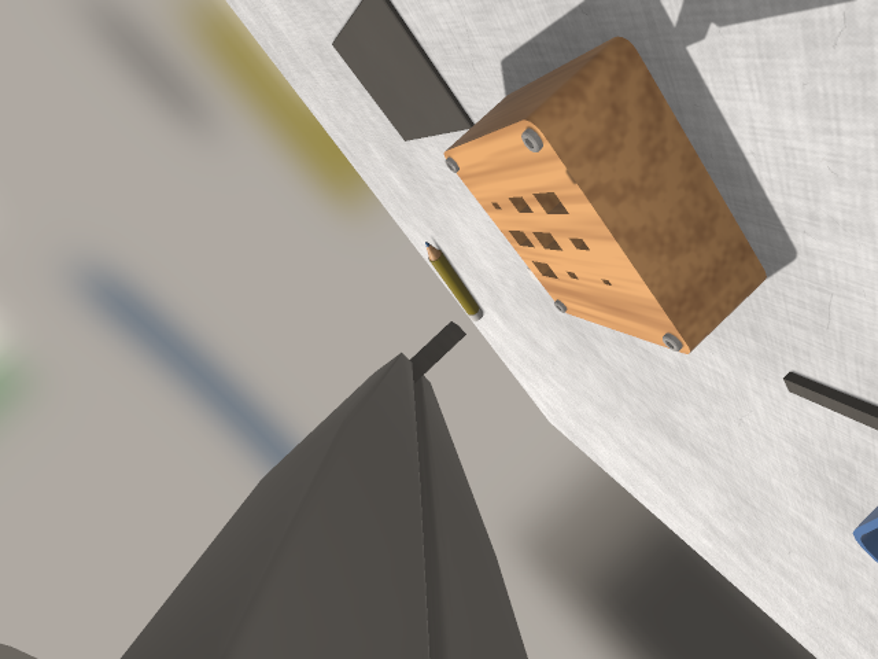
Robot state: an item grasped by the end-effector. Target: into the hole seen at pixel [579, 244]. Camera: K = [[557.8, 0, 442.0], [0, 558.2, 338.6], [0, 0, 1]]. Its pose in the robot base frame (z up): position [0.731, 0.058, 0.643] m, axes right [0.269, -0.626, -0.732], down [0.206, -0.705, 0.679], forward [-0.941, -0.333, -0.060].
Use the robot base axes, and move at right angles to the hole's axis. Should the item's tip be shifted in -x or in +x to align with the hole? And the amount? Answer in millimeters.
3.3 mm -x

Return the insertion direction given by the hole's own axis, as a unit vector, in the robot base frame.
[0.00, 0.00, -1.00]

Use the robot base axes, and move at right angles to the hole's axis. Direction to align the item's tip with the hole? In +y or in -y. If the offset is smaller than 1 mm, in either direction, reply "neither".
-y

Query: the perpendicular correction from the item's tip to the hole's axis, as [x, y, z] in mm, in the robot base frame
[-3.3, -7.9, 0.0]

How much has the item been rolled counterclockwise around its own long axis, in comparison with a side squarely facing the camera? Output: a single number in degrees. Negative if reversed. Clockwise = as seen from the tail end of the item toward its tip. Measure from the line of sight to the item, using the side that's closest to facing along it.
-20

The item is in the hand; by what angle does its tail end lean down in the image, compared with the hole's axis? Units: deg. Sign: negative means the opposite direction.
0

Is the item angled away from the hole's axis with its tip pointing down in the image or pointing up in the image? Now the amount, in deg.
0°

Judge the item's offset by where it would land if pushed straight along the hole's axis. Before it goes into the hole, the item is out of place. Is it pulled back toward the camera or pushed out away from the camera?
Pulled back

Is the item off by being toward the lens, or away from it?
Toward the lens, 5.9 mm.
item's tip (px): (458, 327)
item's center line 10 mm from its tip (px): (433, 351)
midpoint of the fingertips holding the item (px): (402, 375)
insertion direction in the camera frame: [0.73, -0.68, 0.06]
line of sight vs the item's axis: 85°
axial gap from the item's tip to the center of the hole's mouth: 44.6 mm
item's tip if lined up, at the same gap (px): (471, 344)
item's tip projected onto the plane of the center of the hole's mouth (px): (570, 224)
